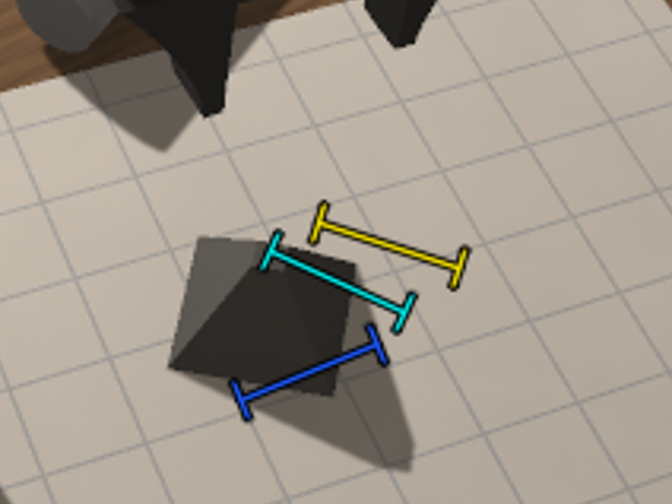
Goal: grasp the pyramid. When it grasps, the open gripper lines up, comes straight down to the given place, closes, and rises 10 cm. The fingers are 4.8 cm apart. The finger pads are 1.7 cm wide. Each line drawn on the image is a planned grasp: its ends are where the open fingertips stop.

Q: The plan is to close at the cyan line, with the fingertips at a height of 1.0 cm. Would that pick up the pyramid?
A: No.
